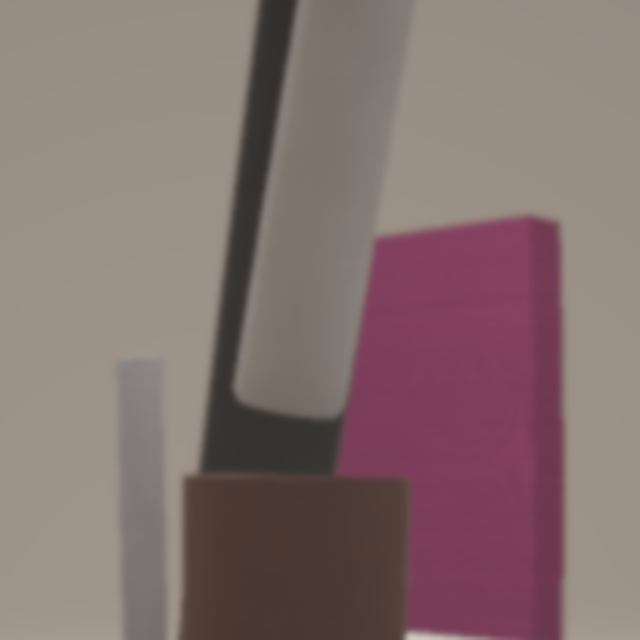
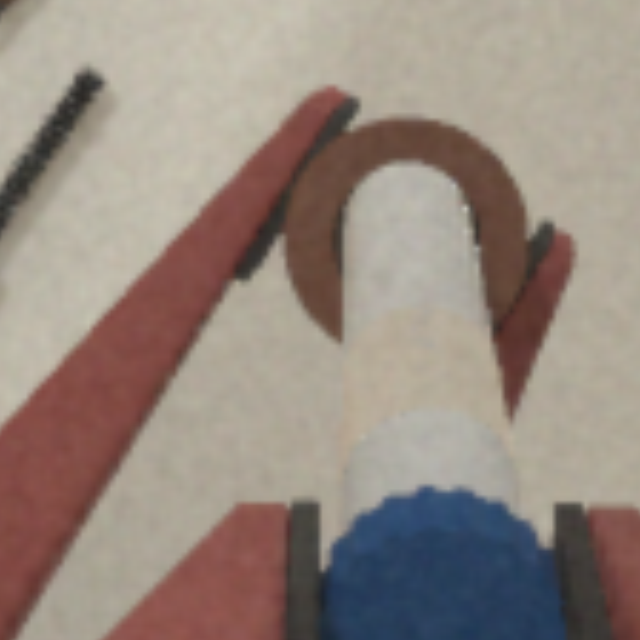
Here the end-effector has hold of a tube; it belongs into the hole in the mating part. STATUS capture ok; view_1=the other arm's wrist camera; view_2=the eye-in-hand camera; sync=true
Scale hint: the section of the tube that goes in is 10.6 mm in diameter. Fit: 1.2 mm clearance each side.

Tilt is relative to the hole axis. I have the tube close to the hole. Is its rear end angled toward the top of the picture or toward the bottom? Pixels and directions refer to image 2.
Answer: Bottom
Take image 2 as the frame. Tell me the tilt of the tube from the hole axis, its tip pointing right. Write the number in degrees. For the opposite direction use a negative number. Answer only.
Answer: -1
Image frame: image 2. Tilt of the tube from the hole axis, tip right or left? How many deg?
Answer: 1° left
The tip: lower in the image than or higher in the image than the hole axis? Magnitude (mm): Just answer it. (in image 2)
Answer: 2 mm higher
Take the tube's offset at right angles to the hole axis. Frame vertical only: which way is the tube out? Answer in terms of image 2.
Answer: Toward the top
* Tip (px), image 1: [287, 406]
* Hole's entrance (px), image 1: [296, 474]
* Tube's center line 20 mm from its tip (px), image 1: [323, 199]
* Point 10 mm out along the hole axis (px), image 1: [298, 369]
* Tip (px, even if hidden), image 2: [407, 220]
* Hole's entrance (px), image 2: [406, 240]
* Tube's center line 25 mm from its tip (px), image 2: [414, 302]
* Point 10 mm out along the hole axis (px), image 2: [406, 242]
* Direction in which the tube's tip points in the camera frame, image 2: [-0.02, -0.34, 0.94]
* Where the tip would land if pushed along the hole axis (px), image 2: [407, 220]
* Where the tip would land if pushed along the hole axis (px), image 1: [286, 474]
